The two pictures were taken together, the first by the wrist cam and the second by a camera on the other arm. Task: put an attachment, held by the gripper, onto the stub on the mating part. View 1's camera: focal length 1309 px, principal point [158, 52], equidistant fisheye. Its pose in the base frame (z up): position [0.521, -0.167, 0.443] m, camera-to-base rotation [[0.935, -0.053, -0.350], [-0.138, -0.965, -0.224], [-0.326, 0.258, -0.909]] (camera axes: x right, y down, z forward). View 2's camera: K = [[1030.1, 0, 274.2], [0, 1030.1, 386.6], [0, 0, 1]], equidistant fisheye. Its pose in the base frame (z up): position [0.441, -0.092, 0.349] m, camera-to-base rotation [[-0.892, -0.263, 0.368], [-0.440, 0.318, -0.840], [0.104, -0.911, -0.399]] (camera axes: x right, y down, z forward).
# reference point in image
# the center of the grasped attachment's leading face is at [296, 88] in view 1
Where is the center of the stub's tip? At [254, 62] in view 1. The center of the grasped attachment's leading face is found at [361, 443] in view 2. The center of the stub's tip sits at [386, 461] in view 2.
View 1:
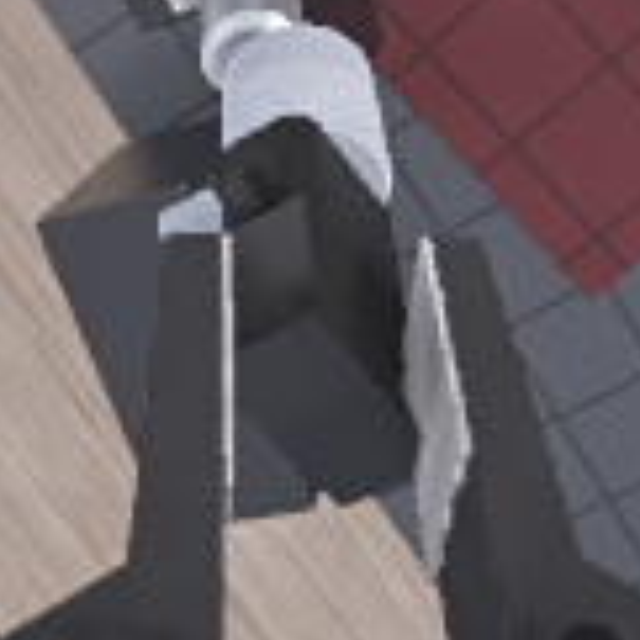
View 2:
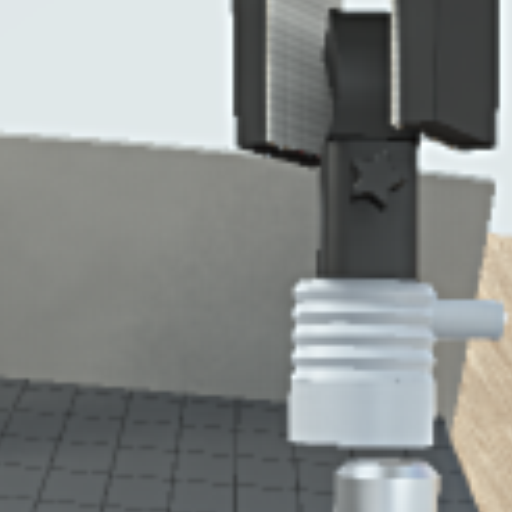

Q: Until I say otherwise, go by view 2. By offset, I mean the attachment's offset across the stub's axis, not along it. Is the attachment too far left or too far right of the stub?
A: left
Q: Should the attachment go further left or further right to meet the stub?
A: right
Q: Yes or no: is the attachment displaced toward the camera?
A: No
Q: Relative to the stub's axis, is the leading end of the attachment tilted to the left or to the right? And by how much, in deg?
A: 0°
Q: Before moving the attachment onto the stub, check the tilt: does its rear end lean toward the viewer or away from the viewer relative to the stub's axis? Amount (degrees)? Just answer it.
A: 1° away
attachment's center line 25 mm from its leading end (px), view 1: [309, 214]
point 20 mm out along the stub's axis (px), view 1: [259, 156]
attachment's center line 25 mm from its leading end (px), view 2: [365, 257]
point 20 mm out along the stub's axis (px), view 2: [389, 306]
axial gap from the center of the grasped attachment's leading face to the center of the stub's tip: 2.0 mm
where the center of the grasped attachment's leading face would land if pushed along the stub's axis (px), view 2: [360, 458]
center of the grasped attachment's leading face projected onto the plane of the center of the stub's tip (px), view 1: [296, 79]
